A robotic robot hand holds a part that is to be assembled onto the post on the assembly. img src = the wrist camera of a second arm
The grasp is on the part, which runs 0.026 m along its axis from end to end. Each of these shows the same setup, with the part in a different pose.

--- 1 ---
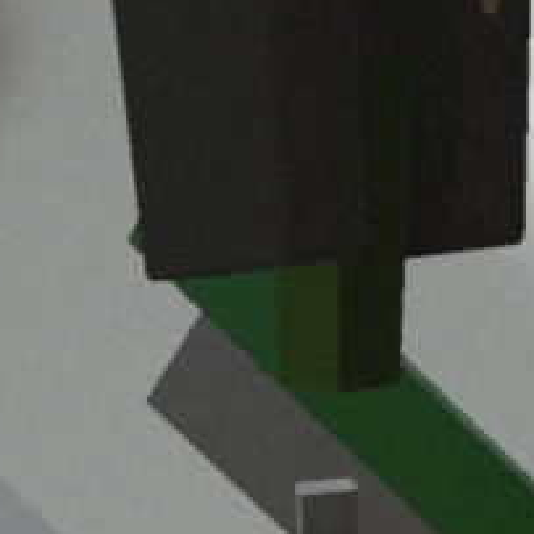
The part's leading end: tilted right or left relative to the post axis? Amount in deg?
left, 3°
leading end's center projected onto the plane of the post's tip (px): (345, 488)

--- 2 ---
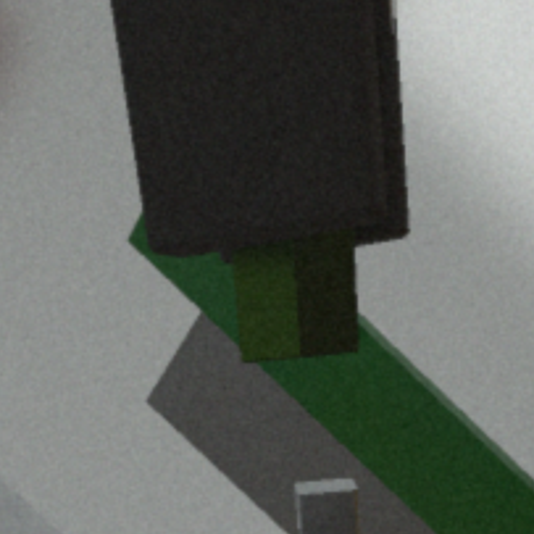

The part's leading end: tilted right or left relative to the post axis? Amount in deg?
0°
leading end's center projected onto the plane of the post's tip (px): (308, 487)

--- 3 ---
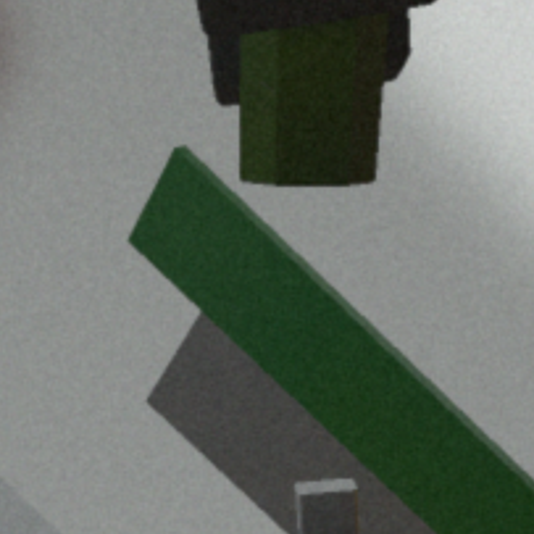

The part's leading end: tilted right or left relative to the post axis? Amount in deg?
left, 6°
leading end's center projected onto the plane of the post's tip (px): (324, 479)

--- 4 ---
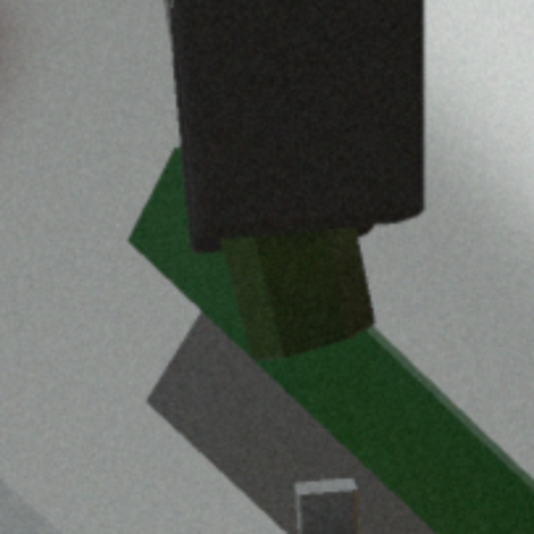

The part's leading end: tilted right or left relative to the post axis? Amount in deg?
right, 10°
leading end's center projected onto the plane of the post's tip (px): (321, 478)

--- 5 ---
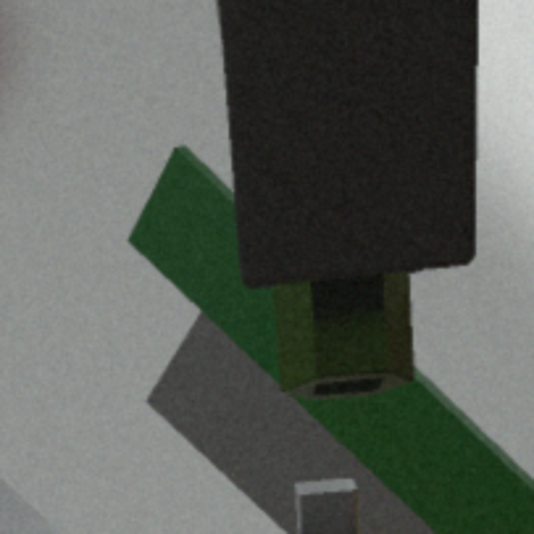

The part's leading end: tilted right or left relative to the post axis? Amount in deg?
right, 1°
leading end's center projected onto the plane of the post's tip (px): (352, 488)

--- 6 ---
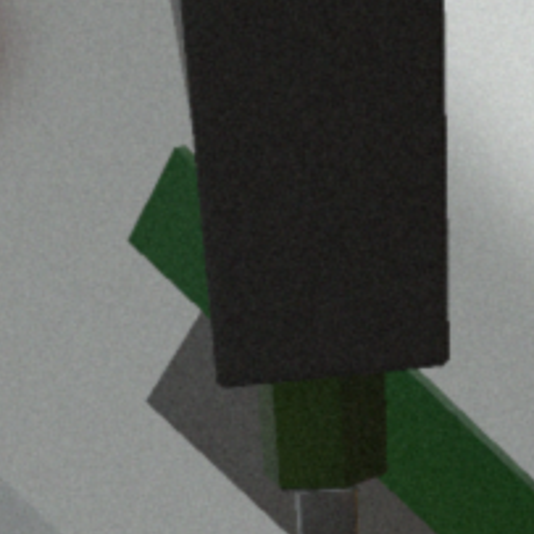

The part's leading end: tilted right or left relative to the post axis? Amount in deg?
0°
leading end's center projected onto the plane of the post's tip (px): (325, 486)

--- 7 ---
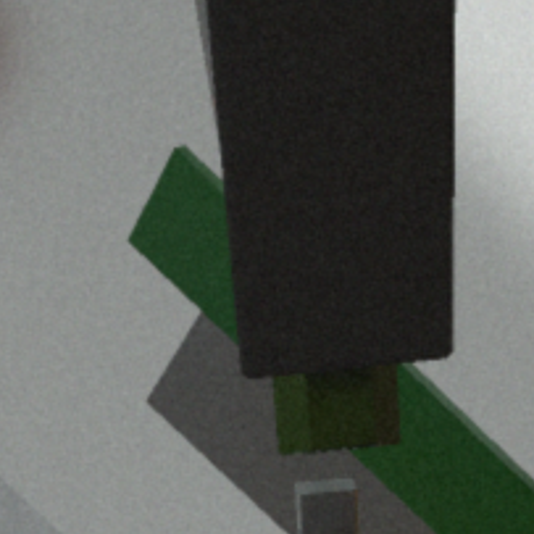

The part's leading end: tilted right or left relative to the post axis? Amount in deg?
right, 1°
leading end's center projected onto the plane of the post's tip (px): (340, 477)

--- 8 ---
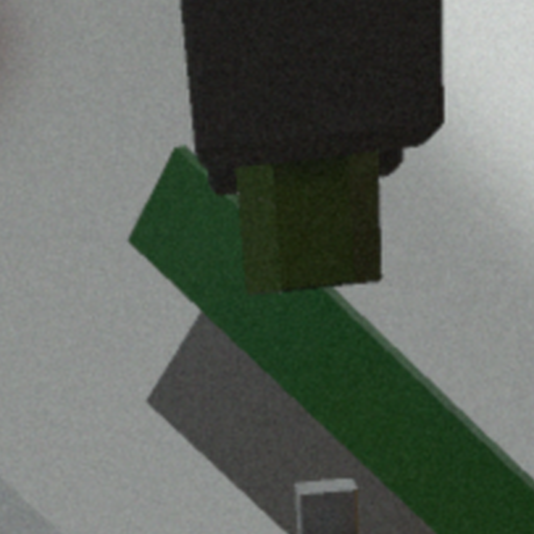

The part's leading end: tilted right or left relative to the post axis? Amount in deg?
0°
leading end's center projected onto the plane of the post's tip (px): (325, 486)
